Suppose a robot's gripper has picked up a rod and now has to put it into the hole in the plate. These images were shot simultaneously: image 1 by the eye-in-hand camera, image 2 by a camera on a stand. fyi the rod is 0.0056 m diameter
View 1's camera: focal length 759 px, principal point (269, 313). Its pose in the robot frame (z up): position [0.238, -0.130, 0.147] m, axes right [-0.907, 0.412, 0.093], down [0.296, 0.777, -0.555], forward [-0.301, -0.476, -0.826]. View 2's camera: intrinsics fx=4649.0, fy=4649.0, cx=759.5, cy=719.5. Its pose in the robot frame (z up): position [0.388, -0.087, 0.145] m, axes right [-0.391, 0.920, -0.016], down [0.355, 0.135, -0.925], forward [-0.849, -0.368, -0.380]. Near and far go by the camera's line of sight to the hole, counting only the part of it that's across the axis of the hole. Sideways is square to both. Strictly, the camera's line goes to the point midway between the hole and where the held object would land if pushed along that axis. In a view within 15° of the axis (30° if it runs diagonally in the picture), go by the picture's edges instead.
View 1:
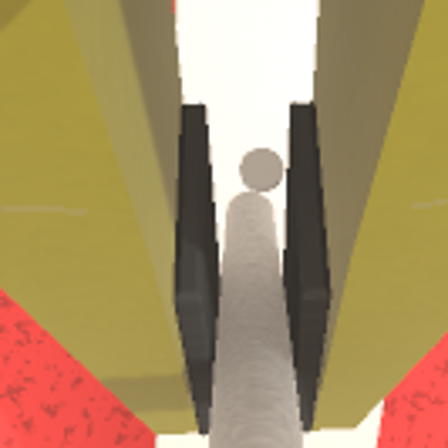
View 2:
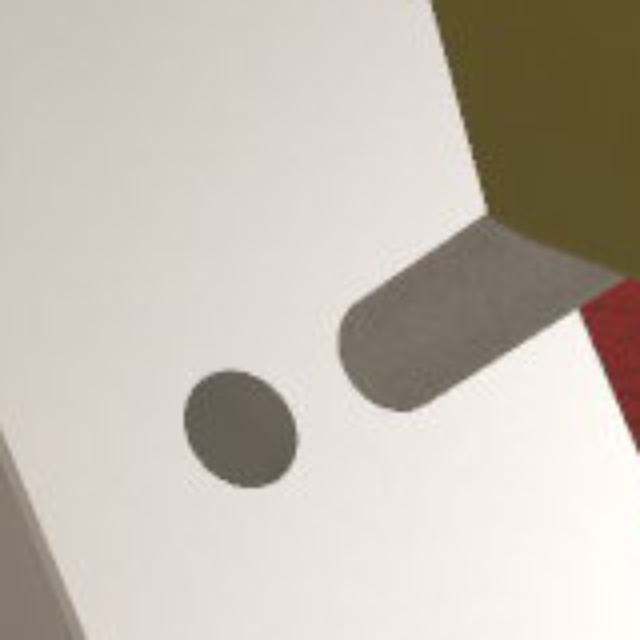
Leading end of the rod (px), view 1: (250, 213)
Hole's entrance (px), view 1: (261, 170)
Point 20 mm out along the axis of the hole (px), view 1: (265, 203)
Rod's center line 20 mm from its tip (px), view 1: (251, 275)
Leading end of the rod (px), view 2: (389, 354)
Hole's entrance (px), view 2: (241, 429)
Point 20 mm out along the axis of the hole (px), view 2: (436, 273)
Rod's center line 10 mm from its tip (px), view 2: (500, 281)
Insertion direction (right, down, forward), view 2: [-0.53, 0.30, 0.79]
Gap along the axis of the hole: 16.2 mm
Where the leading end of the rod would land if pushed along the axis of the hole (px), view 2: (233, 477)
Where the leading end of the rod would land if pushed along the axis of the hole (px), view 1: (249, 185)
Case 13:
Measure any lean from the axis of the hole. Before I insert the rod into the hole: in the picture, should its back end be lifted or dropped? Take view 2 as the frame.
Lifted
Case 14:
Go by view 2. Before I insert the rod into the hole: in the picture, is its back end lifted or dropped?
Dropped
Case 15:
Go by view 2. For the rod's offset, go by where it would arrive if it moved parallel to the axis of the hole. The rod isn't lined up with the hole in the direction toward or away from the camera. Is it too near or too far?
Too near
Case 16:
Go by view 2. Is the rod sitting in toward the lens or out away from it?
in
